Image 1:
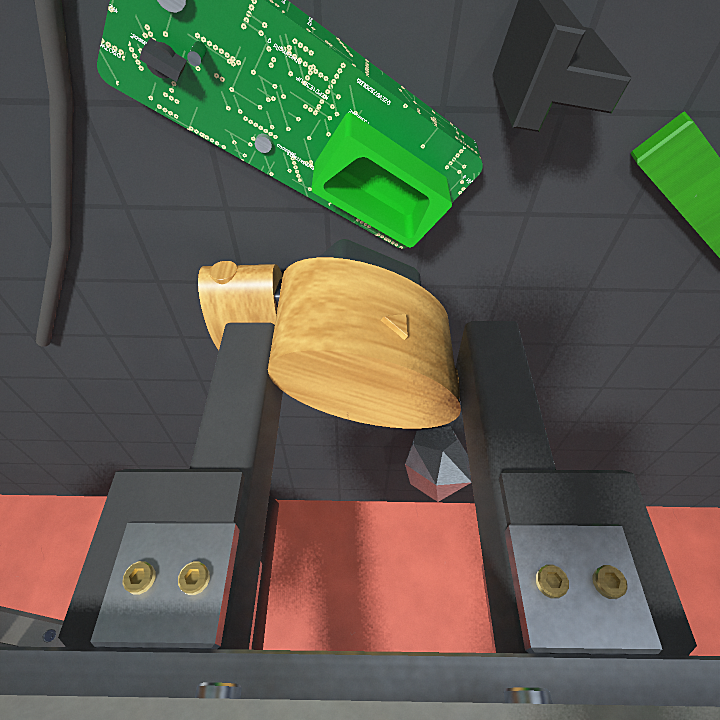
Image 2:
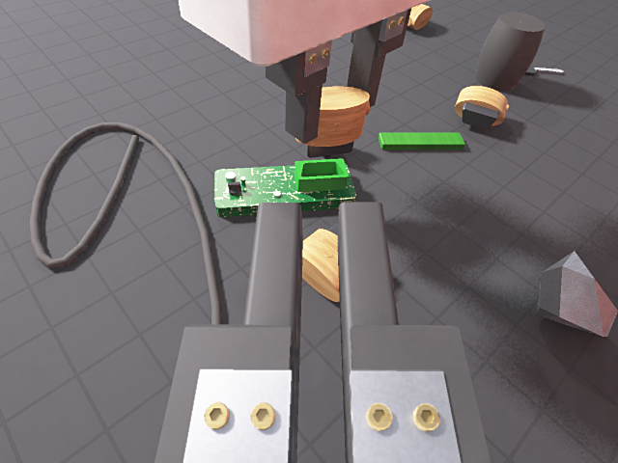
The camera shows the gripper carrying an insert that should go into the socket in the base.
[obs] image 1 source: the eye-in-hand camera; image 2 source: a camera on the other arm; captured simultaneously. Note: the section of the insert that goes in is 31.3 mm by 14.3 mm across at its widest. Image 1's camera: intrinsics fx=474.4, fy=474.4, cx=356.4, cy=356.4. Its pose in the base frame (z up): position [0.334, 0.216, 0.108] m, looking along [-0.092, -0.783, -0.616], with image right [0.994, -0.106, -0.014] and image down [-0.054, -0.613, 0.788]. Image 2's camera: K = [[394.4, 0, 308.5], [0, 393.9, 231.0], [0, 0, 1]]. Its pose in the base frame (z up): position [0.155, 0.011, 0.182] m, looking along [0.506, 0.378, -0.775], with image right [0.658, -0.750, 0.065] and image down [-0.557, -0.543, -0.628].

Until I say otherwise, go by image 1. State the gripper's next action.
Roll the insert 6° clockwise, as seen from its rear end. Move the insert 4.0 mm right and 6.1 mm to the near side. Then slide it straight in.
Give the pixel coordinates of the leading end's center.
(369, 271)
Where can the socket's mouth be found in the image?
(382, 197)
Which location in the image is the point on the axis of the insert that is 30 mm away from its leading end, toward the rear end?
(369, 362)
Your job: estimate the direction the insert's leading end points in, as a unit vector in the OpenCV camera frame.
[0.01, -0.79, 0.62]
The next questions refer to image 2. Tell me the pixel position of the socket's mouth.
(321, 168)
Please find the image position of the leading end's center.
(327, 148)
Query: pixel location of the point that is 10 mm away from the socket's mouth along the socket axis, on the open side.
(322, 158)
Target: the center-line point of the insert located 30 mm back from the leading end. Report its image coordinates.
(332, 109)
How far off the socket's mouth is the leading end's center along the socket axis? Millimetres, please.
24.3 mm
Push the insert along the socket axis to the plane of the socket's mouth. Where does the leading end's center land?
(323, 175)
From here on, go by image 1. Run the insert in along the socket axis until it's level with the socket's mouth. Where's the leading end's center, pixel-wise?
(369, 216)
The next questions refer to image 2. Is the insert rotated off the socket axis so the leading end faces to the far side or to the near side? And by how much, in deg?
0°
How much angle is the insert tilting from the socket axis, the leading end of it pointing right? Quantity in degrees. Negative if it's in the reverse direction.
0
